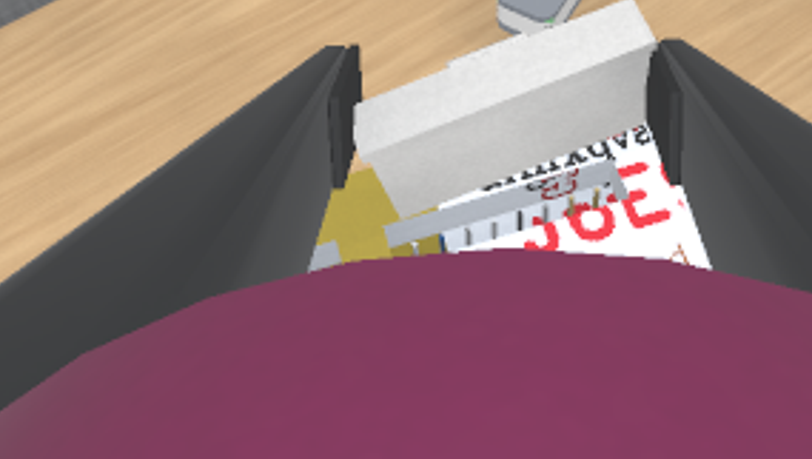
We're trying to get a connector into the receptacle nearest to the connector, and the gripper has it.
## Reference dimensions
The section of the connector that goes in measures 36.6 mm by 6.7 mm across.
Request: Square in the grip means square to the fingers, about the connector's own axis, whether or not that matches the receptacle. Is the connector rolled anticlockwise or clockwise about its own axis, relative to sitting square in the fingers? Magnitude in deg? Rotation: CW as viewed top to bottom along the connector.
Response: 19 degrees anticlockwise

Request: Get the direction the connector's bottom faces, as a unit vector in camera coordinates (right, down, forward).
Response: [0.20, 0.60, 0.77]

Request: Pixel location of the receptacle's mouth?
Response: (506, 211)

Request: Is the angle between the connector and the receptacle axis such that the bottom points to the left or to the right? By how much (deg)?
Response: 8 degrees right

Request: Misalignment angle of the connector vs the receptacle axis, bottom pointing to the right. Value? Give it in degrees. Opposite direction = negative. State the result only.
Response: +8

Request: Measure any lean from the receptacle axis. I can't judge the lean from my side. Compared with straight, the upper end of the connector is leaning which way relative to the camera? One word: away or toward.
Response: toward

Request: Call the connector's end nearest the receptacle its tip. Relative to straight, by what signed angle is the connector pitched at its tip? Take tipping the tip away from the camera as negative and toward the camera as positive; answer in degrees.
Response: -2°

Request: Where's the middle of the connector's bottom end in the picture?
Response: (521, 149)

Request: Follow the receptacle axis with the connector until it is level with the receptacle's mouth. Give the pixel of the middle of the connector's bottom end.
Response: (521, 222)

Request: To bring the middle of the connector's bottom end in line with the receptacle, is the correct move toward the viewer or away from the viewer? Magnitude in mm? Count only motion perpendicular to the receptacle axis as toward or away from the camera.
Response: 1.6 mm away

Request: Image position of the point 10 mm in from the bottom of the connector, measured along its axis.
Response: (510, 113)

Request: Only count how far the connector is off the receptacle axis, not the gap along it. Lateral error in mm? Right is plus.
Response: 2.1 mm

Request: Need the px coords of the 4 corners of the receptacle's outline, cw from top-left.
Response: (383, 226), (612, 158), (630, 197), (395, 268)

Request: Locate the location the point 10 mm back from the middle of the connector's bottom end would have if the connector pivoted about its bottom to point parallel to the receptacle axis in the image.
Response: (520, 110)
